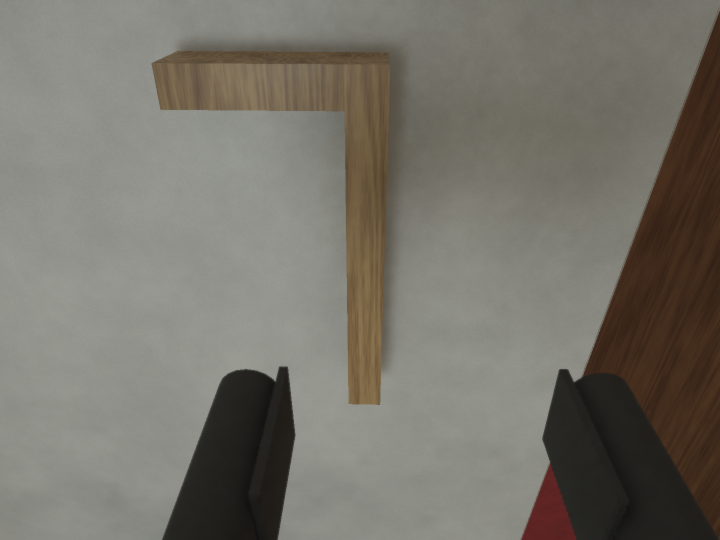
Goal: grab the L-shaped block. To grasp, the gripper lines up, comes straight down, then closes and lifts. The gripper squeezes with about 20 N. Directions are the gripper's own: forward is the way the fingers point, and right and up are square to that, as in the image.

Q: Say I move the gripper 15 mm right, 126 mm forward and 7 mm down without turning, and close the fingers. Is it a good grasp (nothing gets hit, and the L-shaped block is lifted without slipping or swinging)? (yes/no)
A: no

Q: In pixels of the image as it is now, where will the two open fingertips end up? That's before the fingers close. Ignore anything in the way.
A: (368, 203) and (499, 203)

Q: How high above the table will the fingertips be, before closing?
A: 10 mm

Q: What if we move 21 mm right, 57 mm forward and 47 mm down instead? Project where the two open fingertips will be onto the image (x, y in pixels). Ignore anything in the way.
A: (382, 382) and (541, 384)

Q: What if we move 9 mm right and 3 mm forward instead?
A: (332, 393) and (586, 396)

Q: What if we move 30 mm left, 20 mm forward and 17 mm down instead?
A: (198, 391) and (406, 393)

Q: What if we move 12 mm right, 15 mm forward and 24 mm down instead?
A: (349, 427) and (562, 430)
